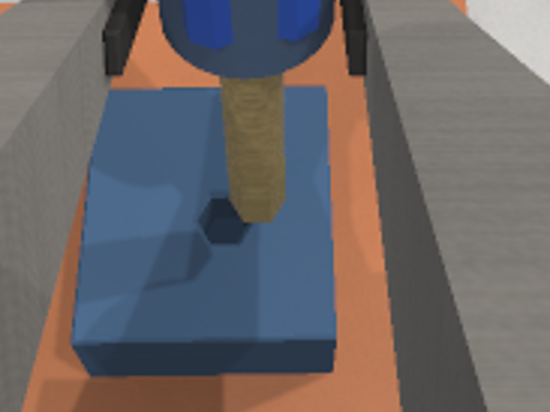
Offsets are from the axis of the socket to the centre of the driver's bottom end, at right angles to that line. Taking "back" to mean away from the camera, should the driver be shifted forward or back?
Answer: back
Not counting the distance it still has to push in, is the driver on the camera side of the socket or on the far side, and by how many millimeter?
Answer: On the camera side, 3.0 mm.
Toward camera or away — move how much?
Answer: 3.0 mm away from the camera.
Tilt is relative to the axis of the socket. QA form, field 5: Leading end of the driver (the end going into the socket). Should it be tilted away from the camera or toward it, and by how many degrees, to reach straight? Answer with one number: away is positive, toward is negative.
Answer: 9.4°
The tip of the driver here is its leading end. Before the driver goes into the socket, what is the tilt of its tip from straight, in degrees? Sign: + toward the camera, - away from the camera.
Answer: +9.4°
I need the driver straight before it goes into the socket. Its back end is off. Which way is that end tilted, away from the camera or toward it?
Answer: Away from the camera.
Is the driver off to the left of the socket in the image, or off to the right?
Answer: It's off to the right.
